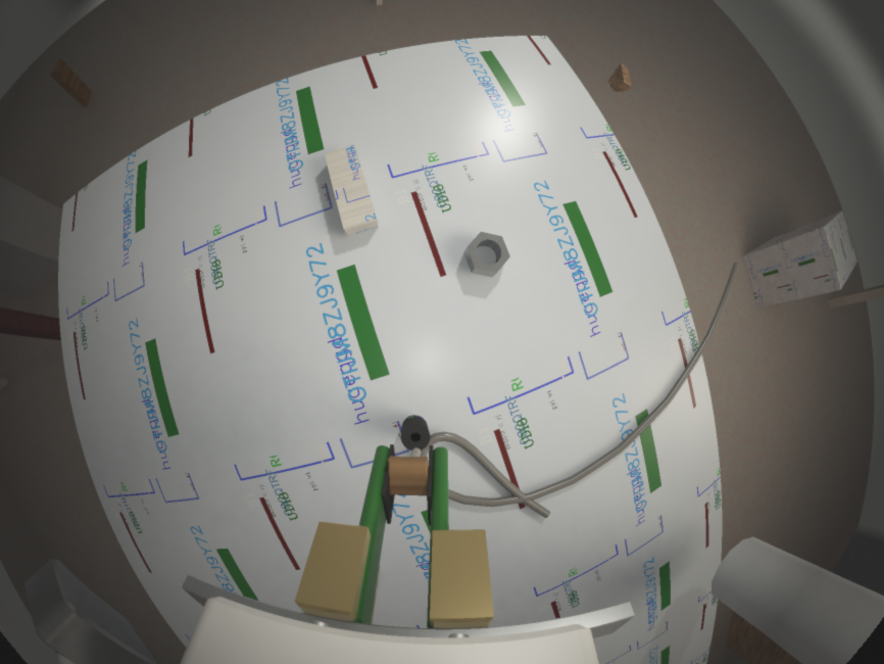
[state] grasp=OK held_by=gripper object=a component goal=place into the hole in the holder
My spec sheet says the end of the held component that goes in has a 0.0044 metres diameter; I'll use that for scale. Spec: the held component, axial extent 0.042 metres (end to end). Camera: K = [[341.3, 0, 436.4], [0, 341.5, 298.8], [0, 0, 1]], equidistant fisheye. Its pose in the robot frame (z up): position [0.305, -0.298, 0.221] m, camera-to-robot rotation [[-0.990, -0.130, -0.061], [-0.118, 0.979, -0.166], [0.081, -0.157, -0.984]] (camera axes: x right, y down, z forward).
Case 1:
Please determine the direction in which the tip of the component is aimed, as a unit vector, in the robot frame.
[-0.10, 0.03, -0.99]
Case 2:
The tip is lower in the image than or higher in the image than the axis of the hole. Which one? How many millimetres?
lower, 0.6 mm
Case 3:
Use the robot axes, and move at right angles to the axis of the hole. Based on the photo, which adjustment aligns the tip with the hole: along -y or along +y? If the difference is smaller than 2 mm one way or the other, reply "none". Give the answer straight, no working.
none
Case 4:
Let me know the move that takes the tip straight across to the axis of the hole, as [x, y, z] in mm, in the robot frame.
[-0.1, -0.6, 0.0]
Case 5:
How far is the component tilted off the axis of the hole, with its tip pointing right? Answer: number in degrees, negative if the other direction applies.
6
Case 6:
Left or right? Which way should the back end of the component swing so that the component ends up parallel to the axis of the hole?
right
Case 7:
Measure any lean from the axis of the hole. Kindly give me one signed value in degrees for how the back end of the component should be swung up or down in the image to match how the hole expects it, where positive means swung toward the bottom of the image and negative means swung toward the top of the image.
+2°
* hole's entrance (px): [415, 437]
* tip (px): [416, 452]
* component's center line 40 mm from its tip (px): [408, 477]
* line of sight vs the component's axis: 15°
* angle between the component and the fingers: 31°
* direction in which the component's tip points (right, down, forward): [0.02, 0.20, 0.98]
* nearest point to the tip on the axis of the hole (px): [416, 451]
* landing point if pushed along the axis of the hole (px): [415, 438]
